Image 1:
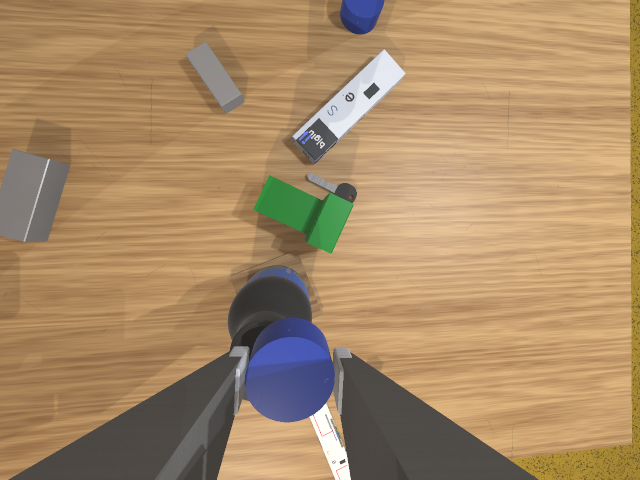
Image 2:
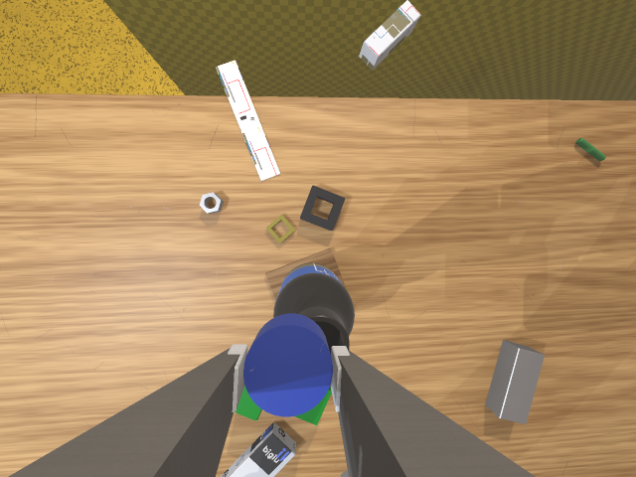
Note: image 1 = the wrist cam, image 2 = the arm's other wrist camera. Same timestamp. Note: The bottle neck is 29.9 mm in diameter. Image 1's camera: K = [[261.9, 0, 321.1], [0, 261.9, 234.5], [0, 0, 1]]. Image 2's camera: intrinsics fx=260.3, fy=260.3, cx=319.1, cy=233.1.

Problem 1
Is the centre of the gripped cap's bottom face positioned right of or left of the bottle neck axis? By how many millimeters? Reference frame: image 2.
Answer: 13.6 mm left
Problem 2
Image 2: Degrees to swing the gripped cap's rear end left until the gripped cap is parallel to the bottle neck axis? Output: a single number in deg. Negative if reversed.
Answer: 0
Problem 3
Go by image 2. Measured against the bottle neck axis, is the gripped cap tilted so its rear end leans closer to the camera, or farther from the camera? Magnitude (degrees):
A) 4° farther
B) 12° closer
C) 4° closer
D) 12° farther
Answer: C
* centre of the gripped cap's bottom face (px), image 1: (291, 354)
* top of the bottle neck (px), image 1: (262, 352)
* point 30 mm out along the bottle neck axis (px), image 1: (252, 390)
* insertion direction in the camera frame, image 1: [-0.11, -0.01, 0.99]
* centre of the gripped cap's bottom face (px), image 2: (290, 351)
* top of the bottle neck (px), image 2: (319, 346)
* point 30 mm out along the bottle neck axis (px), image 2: (324, 382)
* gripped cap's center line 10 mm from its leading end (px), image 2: (289, 360)
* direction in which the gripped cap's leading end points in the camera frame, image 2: [-0.07, 0.06, 1.00]
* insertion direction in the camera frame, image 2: [-0.07, -0.01, 1.00]
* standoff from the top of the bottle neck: 4.1 mm
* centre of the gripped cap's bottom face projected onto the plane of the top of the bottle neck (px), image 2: (290, 347)
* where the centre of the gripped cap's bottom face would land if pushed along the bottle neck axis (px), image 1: (291, 350)
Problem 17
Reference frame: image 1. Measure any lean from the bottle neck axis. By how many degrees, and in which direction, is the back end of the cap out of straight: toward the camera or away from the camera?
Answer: 4°, away from the camera
